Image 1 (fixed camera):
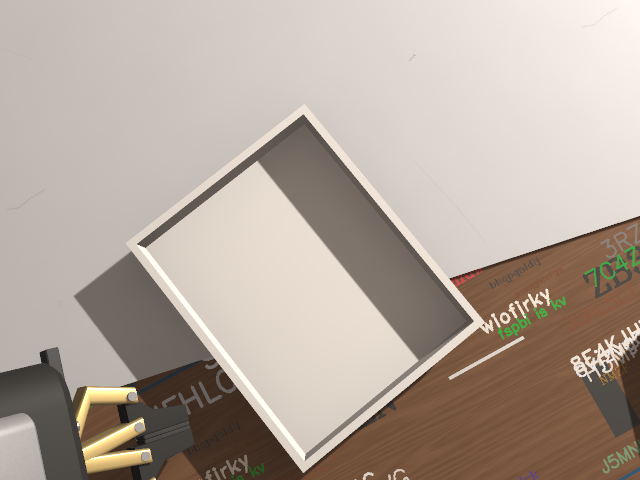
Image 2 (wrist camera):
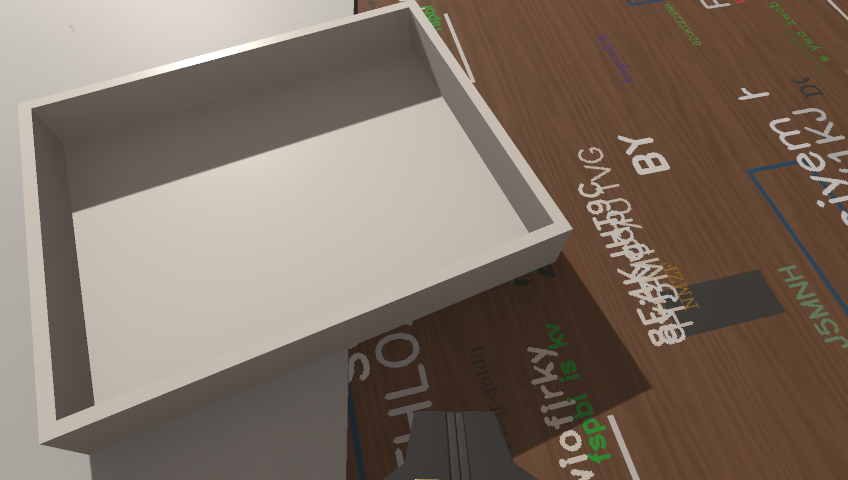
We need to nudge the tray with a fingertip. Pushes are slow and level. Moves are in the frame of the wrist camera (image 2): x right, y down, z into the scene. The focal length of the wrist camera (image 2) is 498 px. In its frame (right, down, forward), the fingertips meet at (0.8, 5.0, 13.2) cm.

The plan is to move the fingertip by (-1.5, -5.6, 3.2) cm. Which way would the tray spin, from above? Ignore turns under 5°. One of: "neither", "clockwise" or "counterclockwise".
counterclockwise

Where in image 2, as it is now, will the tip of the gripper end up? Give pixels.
(403, 221)

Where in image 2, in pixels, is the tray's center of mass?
(287, 190)

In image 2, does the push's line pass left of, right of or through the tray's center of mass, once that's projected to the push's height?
Right of it
